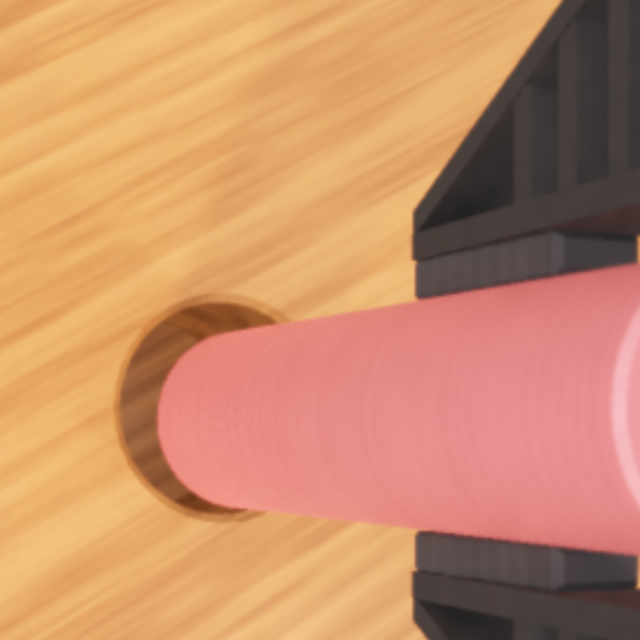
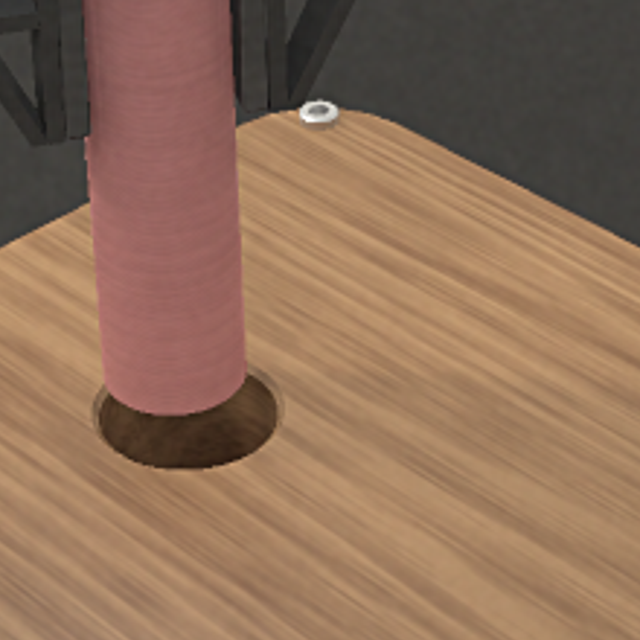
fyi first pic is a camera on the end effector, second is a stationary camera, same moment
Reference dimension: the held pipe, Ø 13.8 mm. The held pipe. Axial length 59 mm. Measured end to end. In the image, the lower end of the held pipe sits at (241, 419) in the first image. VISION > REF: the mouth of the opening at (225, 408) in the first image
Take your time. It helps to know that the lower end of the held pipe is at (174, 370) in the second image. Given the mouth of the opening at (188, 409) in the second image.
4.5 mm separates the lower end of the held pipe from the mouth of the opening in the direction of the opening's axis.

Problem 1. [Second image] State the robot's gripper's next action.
It's lined up and straight, so slide it straight in.
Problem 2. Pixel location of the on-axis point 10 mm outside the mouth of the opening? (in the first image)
(272, 405)
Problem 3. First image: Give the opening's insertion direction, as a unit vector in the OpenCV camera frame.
[-0.43, 0.00, 0.90]
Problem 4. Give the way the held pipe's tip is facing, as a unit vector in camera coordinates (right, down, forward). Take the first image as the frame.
[-0.44, -0.01, 0.90]
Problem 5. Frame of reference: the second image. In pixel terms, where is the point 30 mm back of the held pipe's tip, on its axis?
(158, 101)
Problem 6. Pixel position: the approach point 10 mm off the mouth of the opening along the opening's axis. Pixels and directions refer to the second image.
(183, 324)
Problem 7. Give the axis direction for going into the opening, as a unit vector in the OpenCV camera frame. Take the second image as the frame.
[0.05, 0.88, 0.47]
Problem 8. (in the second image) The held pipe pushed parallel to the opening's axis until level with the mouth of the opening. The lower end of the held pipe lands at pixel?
(176, 408)
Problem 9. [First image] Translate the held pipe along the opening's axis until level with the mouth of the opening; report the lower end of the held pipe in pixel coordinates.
(221, 420)
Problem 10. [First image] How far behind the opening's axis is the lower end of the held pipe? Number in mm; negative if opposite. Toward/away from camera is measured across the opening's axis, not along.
-0.4
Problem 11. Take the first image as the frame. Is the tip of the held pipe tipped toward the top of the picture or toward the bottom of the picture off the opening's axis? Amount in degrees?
0 degrees
